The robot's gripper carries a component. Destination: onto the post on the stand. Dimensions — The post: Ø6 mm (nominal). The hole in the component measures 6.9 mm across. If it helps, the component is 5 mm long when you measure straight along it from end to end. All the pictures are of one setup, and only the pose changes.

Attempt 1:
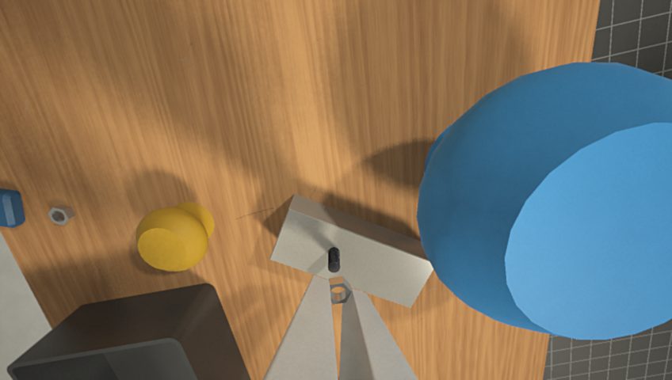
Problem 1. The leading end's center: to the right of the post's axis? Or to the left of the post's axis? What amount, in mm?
right, 1.5 mm
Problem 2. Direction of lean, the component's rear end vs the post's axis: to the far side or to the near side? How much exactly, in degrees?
0°
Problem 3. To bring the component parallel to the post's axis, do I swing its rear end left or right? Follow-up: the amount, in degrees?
left, 3°
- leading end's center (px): (337, 286)
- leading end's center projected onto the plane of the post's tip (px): (337, 268)

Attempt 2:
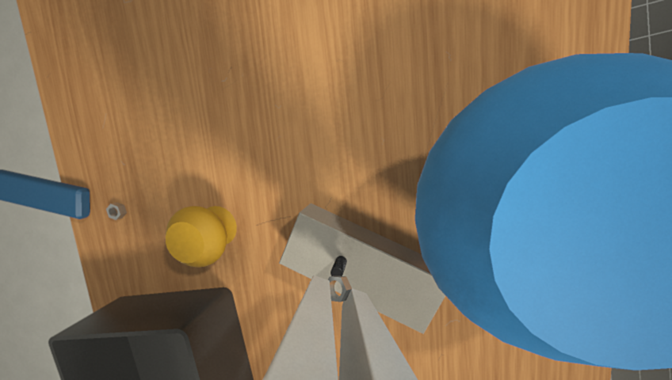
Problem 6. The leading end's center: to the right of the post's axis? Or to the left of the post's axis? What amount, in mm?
right, 4.0 mm
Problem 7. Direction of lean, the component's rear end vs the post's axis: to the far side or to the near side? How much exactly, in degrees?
near side, 12°
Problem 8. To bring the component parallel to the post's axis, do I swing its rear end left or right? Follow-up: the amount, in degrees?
right, 27°
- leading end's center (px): (341, 287)
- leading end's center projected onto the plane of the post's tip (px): (344, 277)

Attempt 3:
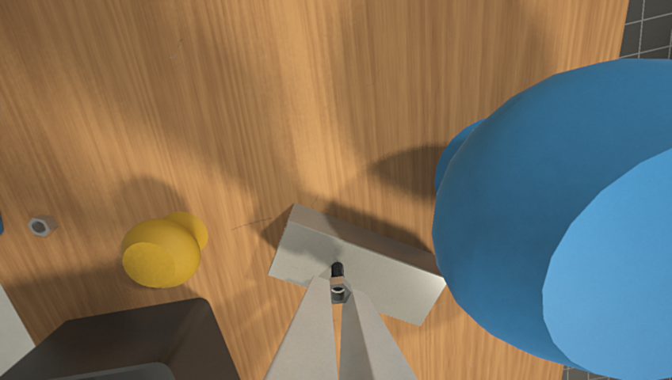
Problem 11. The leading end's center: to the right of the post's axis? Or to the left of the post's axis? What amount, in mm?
0.0 mm
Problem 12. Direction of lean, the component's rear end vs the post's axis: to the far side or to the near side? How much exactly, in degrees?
0°
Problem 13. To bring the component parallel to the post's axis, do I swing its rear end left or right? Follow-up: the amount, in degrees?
0°
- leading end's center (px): (337, 286)
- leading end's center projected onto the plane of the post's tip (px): (337, 286)

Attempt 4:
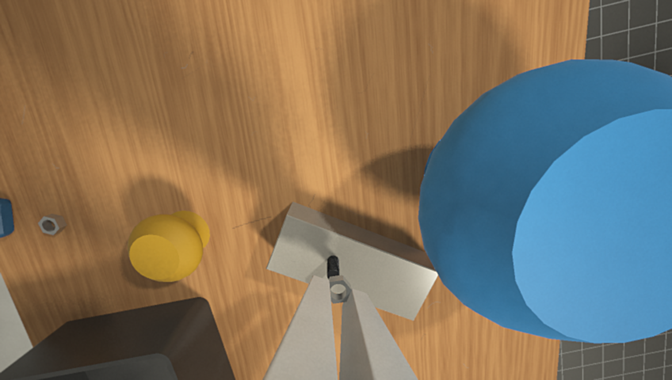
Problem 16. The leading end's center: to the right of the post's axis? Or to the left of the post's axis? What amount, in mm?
right, 1.9 mm
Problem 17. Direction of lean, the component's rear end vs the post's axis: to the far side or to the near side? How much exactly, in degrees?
near side, 6°
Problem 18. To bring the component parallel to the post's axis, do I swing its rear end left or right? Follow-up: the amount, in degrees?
left, 1°
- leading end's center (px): (337, 286)
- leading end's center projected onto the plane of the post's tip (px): (337, 277)

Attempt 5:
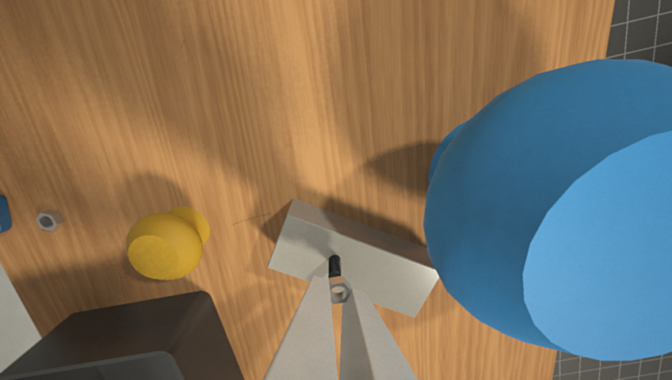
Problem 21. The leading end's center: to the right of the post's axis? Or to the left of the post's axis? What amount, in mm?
right, 1.1 mm
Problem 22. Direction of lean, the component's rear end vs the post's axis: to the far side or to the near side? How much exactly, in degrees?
near side, 1°
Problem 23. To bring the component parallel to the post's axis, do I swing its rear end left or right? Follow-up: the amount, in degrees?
left, 4°
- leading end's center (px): (337, 286)
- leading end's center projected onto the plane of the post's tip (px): (337, 278)

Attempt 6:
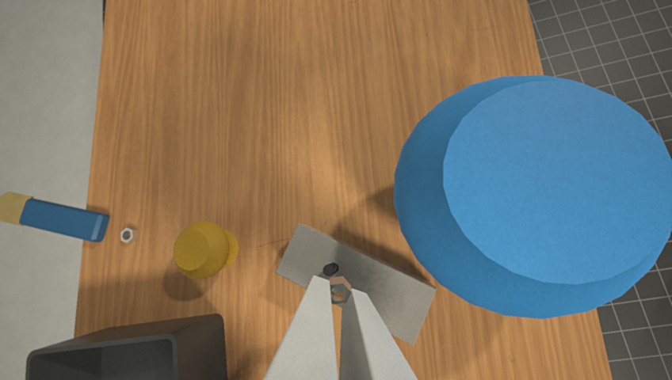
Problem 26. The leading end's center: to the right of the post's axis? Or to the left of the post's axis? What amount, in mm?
right, 8.3 mm
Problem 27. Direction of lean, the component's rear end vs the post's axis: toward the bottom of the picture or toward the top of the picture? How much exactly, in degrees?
down, 29°
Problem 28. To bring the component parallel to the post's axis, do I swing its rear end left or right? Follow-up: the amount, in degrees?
left, 9°
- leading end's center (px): (337, 286)
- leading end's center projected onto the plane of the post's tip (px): (344, 280)

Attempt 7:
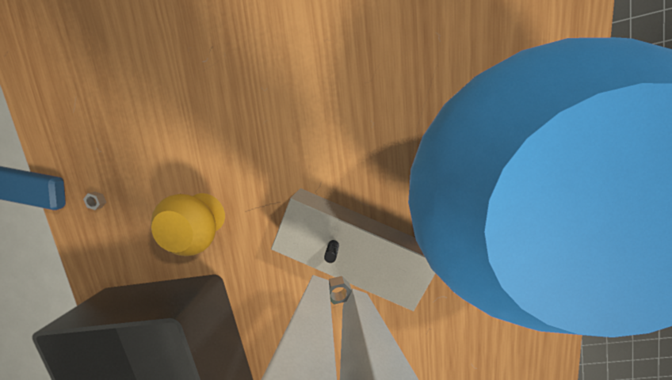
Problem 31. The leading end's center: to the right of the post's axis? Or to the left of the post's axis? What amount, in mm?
right, 5.8 mm
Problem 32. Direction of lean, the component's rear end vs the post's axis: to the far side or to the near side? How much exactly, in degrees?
far side, 4°
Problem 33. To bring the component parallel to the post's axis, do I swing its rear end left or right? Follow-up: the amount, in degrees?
left, 18°
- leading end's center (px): (336, 285)
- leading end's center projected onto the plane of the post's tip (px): (339, 270)

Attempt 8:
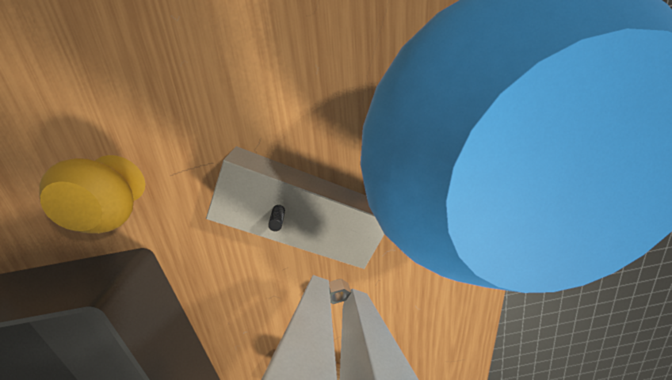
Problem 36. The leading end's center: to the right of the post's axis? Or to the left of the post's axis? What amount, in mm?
right, 26.4 mm
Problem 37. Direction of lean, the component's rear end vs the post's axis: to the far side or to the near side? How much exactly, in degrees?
far side, 15°
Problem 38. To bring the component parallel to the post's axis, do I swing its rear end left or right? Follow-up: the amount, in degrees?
left, 11°
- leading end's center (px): (335, 286)
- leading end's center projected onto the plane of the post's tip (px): (333, 268)
